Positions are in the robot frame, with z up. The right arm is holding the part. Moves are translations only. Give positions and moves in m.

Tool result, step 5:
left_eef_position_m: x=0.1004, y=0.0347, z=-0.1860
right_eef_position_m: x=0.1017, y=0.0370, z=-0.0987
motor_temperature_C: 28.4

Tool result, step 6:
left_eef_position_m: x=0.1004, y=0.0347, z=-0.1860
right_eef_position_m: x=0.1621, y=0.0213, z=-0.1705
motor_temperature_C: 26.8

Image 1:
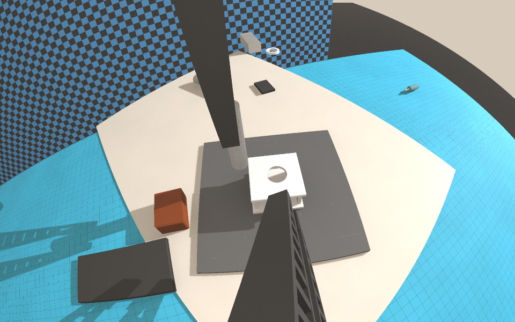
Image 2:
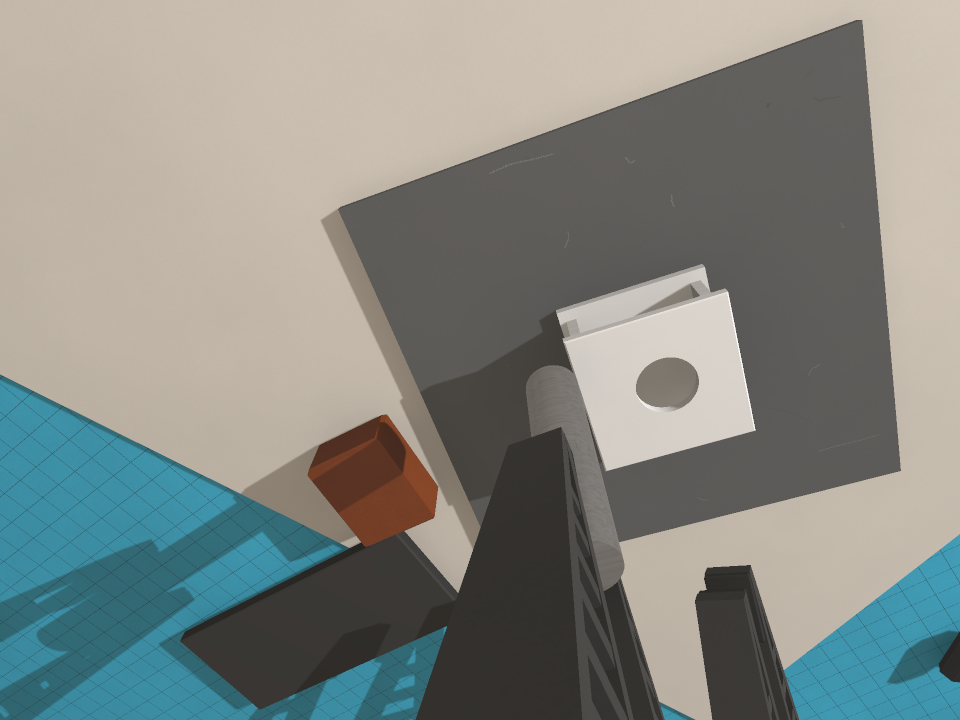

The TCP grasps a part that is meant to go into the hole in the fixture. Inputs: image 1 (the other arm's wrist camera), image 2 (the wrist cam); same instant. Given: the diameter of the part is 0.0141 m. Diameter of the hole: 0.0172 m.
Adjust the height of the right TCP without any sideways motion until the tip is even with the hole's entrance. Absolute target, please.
x=0.1621, y=0.0213, z=-0.1754
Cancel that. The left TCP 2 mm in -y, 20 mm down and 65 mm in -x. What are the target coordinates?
x=0.0354, y=0.0327, z=-0.2060
